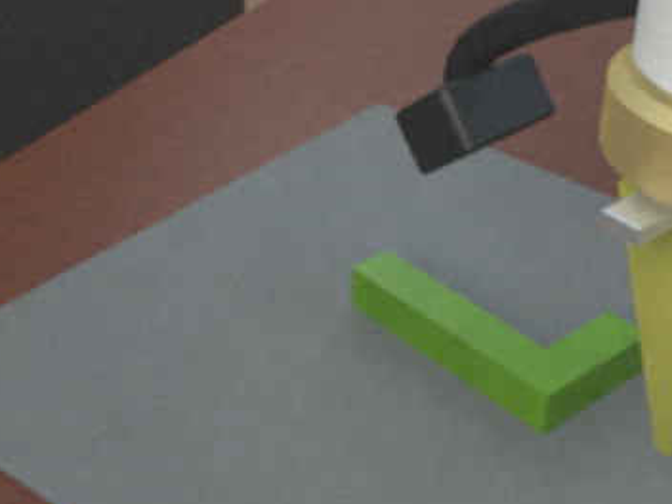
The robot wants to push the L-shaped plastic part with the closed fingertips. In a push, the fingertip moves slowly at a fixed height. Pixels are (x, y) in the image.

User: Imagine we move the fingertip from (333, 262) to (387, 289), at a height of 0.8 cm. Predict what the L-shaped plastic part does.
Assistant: It slides along with almost no turn.
